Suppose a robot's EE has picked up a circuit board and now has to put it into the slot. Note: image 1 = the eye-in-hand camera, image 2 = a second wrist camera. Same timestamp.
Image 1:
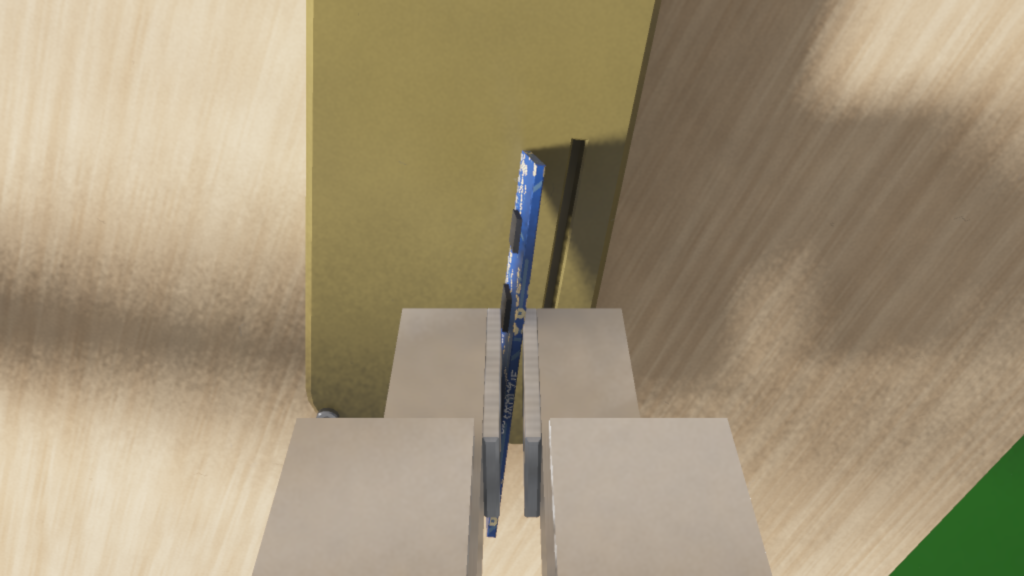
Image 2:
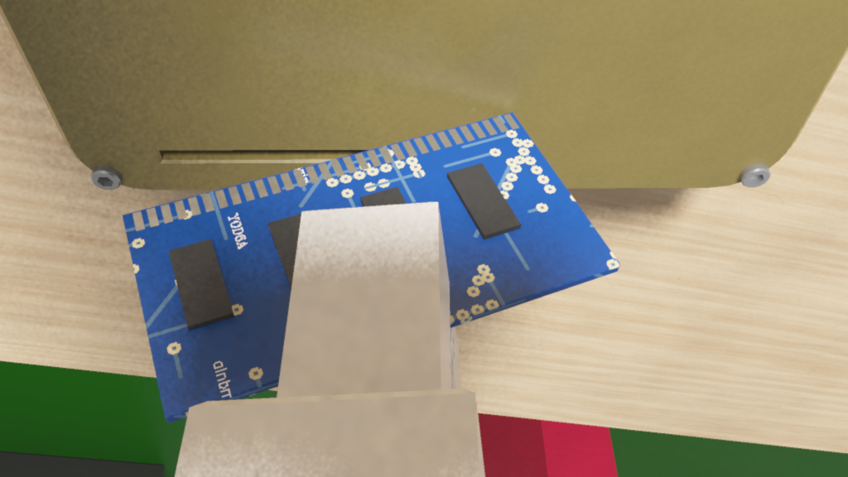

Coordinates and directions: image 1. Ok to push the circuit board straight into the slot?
Not yet. Swing the circuit board's rear end 3° left and 21° farther from the camera, pivoting on its leading end. Shift the circuit board 10.3 mm right and 1.3 mm farther from the camera. Then slide it straight in.
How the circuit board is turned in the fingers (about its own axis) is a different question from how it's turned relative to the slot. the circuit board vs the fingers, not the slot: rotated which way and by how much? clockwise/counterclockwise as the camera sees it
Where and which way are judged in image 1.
clockwise, 7°
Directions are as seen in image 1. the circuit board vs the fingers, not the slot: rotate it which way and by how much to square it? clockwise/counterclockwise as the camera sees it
counterclockwise, 7°
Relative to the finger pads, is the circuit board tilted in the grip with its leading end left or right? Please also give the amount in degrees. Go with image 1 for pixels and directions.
Left, 3°
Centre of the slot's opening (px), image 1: [554, 280]
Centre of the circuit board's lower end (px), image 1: [505, 309]
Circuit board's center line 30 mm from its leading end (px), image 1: [513, 352]
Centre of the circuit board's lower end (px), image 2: [330, 162]
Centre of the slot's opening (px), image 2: [342, 156]
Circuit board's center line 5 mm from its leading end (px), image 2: [341, 184]
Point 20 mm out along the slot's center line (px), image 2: [337, 246]
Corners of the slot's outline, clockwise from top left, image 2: [160, 152], [522, 151], [520, 160], [163, 161]
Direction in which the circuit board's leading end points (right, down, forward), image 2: [-0.38, -0.73, 0.57]
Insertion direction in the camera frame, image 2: [-0.02, -0.79, 0.61]
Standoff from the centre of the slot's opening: 11.4 mm
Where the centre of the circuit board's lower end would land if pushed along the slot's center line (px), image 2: [334, 112]
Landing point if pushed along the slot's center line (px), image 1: [505, 278]
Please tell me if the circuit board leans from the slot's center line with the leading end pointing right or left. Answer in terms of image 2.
Left
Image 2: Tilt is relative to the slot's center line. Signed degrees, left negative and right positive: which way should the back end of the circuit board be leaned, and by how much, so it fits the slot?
-21°
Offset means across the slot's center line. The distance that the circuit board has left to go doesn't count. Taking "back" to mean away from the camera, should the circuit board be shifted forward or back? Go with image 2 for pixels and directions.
back
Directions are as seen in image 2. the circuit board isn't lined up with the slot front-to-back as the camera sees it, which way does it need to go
back, away from the camera
